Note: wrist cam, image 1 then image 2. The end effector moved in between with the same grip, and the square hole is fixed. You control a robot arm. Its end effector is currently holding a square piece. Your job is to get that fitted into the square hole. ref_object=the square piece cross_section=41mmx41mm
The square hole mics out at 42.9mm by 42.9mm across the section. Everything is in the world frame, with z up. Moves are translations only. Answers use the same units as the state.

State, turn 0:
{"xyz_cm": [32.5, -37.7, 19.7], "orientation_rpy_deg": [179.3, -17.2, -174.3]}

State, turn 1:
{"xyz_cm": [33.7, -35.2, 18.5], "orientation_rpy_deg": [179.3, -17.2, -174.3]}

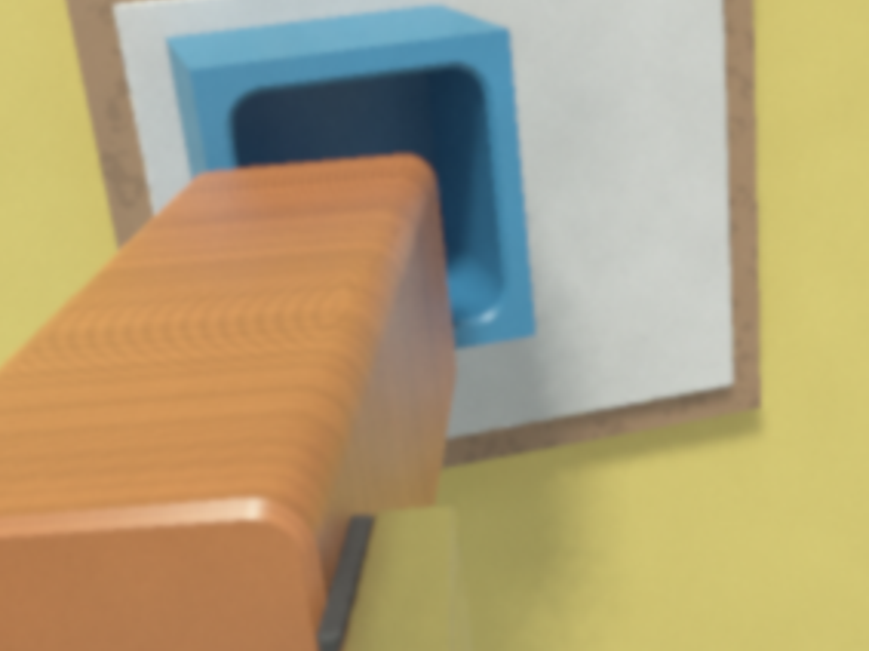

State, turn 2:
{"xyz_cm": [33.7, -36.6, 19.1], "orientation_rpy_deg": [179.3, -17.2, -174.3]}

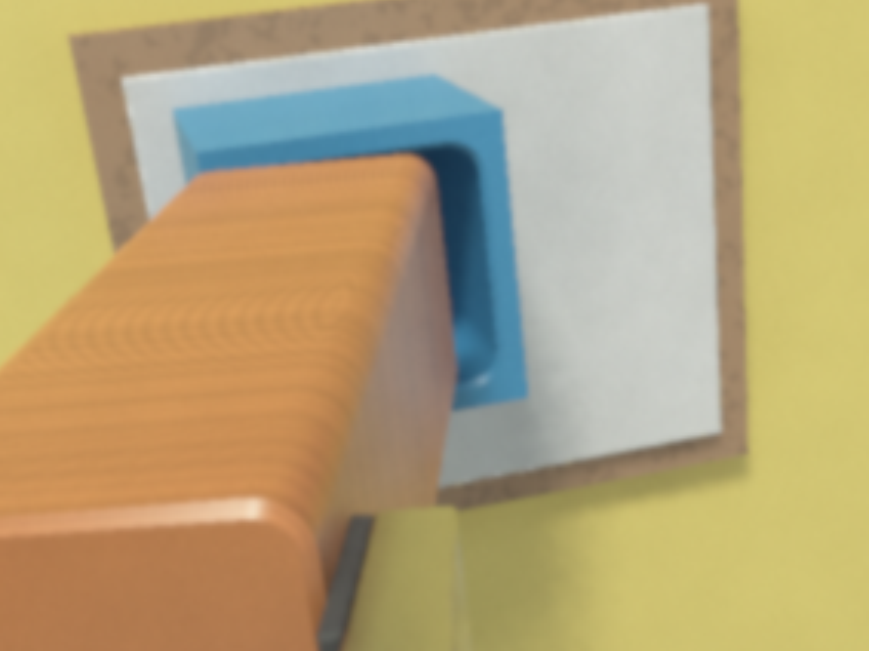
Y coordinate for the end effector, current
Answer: -36.6 cm
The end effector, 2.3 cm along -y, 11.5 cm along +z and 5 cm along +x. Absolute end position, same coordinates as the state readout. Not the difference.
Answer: [38.7, -38.9, 30.6]
